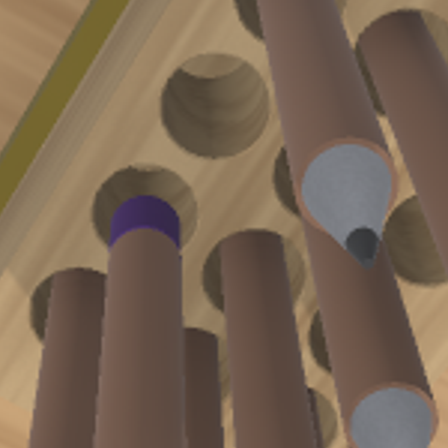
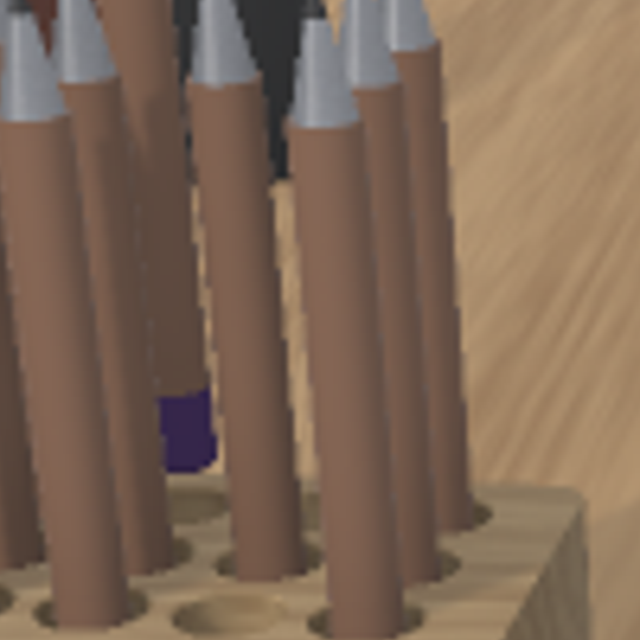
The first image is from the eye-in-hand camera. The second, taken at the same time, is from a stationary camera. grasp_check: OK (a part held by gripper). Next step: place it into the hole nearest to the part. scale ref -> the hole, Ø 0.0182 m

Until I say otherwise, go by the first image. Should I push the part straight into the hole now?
Yes. It's lined up and straight, so push it straight in.
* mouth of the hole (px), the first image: [146, 215]
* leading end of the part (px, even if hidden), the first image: [145, 225]
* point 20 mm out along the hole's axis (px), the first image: [144, 265]
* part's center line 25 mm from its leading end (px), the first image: [144, 292]
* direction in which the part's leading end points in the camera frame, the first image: [-0.02, -0.50, 0.86]
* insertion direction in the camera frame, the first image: [-0.02, -0.50, 0.86]
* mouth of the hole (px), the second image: [180, 505]
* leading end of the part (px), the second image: [184, 464]
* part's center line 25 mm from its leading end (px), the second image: [169, 324]
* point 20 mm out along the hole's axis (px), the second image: [168, 394]
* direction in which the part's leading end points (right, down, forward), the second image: [0.02, 0.90, 0.45]
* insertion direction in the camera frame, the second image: [0.02, 0.90, 0.45]
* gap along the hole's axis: 7 mm
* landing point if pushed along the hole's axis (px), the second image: [188, 504]
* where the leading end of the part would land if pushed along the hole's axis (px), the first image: [146, 208]
